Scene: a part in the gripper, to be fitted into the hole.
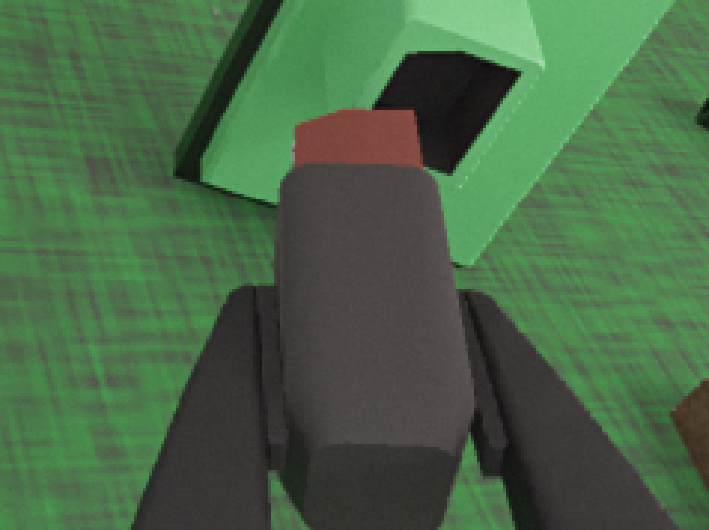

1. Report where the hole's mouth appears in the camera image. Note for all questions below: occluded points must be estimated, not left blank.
(434, 108)
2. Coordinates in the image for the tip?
(347, 164)
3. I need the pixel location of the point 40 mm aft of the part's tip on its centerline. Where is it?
(371, 424)
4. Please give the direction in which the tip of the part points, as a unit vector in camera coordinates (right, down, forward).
[0.06, -0.67, 0.74]
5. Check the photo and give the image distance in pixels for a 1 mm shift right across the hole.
8.4
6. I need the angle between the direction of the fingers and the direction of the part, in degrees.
12°
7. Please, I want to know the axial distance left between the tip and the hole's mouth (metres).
0.005 m
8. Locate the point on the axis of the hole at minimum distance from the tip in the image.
(439, 134)
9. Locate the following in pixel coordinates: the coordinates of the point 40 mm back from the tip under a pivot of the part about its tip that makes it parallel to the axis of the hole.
(369, 423)
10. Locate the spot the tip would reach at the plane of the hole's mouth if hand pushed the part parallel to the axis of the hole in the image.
(345, 137)
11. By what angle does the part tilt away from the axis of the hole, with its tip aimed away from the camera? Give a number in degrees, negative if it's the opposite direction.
0
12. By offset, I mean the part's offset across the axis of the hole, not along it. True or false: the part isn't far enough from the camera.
False
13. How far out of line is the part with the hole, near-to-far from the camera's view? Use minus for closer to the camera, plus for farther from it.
+3 mm
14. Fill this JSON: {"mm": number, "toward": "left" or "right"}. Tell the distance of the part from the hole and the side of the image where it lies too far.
{"mm": 11, "toward": "left"}
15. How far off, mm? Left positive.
11 mm
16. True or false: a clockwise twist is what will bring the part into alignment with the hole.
True
